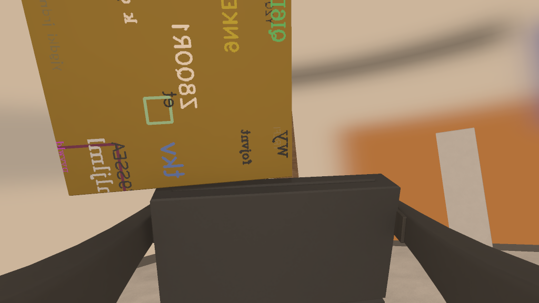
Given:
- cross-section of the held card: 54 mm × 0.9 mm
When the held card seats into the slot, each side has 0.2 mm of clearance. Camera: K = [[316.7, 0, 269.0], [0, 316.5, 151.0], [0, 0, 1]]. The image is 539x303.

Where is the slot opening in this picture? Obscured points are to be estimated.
(279, 184)

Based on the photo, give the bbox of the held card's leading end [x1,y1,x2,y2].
[75, 176, 286, 195]

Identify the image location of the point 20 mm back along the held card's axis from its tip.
(176, 105)

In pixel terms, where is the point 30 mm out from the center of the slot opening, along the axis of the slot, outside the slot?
(281, 67)

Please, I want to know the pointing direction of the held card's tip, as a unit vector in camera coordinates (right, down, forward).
[0.03, 0.95, 0.31]

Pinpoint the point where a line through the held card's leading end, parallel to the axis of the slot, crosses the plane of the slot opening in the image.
(186, 190)

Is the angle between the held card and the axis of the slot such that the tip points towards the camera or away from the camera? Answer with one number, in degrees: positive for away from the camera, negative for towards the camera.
1

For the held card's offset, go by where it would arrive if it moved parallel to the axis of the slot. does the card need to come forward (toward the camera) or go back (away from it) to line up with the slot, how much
back, 1.4 mm

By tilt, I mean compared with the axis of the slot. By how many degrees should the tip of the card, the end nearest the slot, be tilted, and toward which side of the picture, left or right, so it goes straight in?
2° to the left

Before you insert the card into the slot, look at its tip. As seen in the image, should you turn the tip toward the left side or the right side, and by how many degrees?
The left side, 2 degrees
